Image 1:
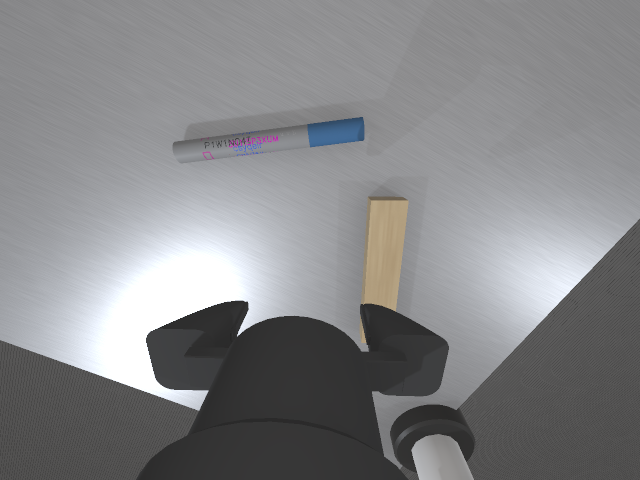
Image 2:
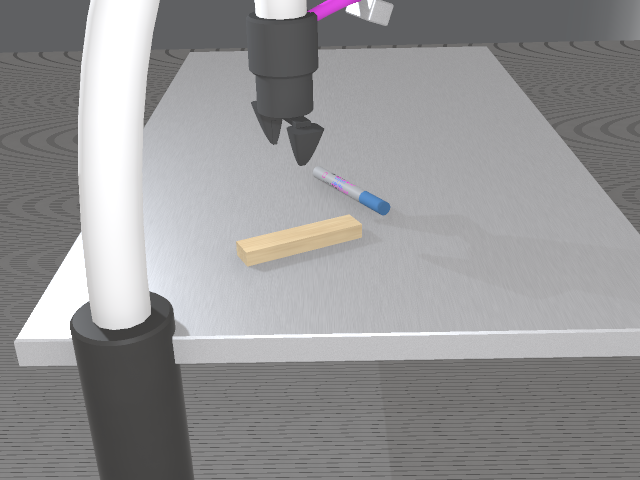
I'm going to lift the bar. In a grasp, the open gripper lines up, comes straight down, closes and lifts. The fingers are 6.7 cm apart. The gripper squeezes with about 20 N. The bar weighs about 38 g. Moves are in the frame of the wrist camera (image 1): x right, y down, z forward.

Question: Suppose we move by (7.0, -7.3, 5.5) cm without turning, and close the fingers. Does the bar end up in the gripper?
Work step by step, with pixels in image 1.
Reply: Open fingertips: (353, 198) and (436, 199)
Their height above the table: 0.5 cm
Way in: clear.
The fingers overlap it by 1.2 cm from their tips.
Width at the pads: 2.8 cm
Once gripped, the pads press on it head-on.
Weight: about 38 g
Center of mass: (380, 274), 6.7 cm horizontally from the middle of where it's gripped
The pads can hold that.
Answer: Yes.
